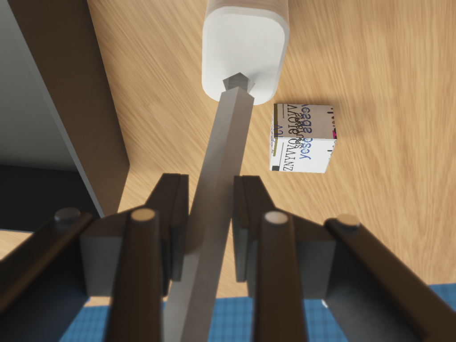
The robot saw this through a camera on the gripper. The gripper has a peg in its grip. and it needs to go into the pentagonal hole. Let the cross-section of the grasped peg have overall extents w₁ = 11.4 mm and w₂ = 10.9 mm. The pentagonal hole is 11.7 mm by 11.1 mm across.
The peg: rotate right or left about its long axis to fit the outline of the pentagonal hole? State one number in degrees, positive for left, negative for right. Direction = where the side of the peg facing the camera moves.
-1
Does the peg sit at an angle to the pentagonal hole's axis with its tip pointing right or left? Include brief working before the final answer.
Tip at [237, 98]
50 mm back along its center line: [207, 232]
If it were straight, that would be at [228, 230]
The difference has a component of 21.1 px left
At about 3.74 px/mm, that's 21.1 / 3.74 = 5.6 mm
Its tail end leans asin(5.6 / 50) = 6° that way, so its tip points right
Answer: right
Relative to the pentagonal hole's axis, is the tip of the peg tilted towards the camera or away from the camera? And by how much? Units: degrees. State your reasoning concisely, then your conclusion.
If it were straight, the peg would be seen about 43° from end-on
It's seen about 47° from end-on
Its tail end leans 47 - 43 = 4° away from the camera, so its tip points towards the camera
Answer: 4 deg towards
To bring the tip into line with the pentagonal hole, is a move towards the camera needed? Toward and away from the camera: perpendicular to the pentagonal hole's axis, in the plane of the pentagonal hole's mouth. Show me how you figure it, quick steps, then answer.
Tip at [237, 98], pentagonal hole at [238, 85]
Gap along the axis ≈ 7.1 mm
Pushed straight in, it lands at [238, 84]
Its miss has a component of 1.9 px towards the camera
Scale that way ≈ 2.17 px/mm
Offset = 1.9 / 2.17 = 0.9 mm
Answer: no
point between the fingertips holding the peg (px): [210, 198]
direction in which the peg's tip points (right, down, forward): [0.18, -0.83, 0.52]
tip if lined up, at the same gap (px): [237, 99]
